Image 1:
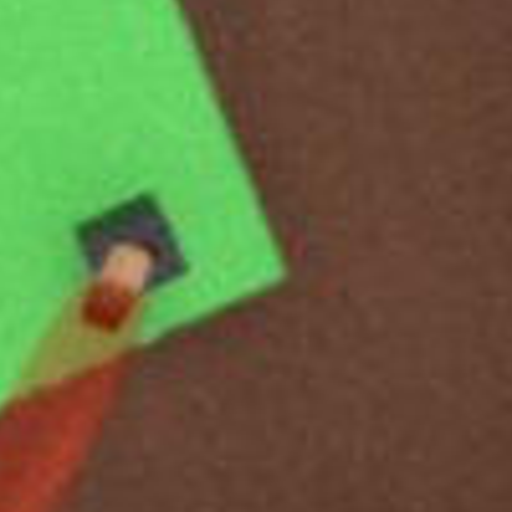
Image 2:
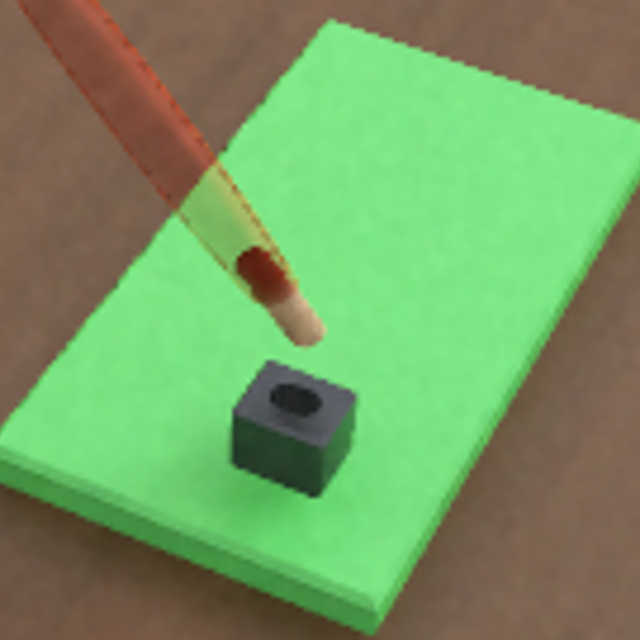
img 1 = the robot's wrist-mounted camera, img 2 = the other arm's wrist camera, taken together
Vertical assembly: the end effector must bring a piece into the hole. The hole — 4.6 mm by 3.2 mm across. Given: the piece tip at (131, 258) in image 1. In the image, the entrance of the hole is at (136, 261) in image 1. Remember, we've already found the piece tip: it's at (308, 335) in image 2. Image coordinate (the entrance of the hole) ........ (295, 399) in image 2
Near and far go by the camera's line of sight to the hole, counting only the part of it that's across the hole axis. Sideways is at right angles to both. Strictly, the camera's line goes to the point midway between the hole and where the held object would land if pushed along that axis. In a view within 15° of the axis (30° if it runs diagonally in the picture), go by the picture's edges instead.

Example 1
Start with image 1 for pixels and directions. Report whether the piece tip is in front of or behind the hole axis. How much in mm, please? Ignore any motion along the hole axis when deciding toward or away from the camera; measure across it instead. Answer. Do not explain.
In front, 3 mm
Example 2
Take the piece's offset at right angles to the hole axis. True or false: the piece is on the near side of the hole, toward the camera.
True
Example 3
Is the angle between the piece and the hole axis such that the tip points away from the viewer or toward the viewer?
Toward
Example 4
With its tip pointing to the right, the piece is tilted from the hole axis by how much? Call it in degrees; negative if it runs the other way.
+34
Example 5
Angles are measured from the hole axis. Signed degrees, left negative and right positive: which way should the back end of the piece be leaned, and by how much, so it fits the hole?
+34°
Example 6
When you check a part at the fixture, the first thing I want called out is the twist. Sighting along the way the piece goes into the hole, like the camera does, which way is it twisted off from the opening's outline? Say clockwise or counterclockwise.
clockwise
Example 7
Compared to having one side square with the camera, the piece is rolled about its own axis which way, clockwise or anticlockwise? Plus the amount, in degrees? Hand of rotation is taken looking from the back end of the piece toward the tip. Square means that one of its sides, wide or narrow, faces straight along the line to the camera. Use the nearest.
Unclear from this view: somewhere between 14° anticlockwise and 45° anticlockwise. A closer look or another angle would help.
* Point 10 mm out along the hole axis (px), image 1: (154, 296)
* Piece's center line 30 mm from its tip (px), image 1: (20, 479)
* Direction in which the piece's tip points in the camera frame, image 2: [0.52, 0.63, 0.57]
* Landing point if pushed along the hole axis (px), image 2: (304, 378)
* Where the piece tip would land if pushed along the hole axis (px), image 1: (122, 240)
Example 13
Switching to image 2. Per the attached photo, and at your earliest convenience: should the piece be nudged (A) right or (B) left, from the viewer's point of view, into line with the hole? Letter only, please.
B
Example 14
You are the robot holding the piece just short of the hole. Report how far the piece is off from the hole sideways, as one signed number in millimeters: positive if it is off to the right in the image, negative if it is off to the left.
+1 mm
